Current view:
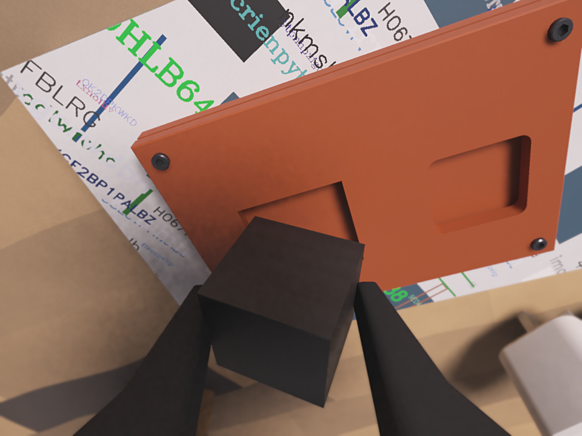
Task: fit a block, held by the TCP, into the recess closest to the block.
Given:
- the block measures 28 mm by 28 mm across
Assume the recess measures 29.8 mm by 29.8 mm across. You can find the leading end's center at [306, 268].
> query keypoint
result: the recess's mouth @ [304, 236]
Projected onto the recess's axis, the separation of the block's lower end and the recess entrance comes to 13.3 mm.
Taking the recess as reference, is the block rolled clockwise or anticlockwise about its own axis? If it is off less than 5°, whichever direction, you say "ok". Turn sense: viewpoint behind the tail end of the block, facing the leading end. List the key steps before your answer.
Across its leading end, its midline runs from [259, 254] to [358, 283]
Matched to the recess, that would run from [262, 266] to [358, 271]
So it's rolled about 18° clockwise
Answer: clockwise
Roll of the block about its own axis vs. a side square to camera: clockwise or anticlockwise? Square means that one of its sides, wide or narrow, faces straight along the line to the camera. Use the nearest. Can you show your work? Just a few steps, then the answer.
Across its leading end, its midline runs from [259, 254] to [358, 283]
Square to the camera, that would run from [260, 244] to [355, 293]
So it's rolled about 17° anticlockwise
Answer: anticlockwise
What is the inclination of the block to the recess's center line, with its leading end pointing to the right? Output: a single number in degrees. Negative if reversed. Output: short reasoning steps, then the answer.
Leading end at [306, 268]
20 mm back along its center line: [276, 330]
If it were straight, that would be at [312, 332]
The difference has a component of 36.8 px to the left
At about 4.49 px/mm, that's 36.8 / 4.49 = 8.2 mm
Its tail end leans asin(8.2 / 20) = 24° that way, so its leading end points to the right
Answer: 24
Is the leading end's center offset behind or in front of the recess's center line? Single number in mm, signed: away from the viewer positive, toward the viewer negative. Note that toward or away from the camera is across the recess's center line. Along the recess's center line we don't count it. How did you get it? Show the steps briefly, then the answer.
Leading end at [306, 268], recess at [304, 236]
Gap along the axis ≈ 13.3 mm
Pushed straight in, it lands at [304, 236]
Its miss has a component of 0.0 px toward the viewer
Scale that way ≈ 2.64 px/mm
Offset = 0.0 / 2.64 = 0.0 mm
Answer: 0.0
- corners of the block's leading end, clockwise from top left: [255, 215], [365, 243], [353, 316], [262, 287]
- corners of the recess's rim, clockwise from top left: [237, 211], [341, 180], [364, 259], [273, 282]
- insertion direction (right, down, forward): [-0.03, -0.59, 0.81]
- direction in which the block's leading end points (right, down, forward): [0.38, -0.60, 0.71]
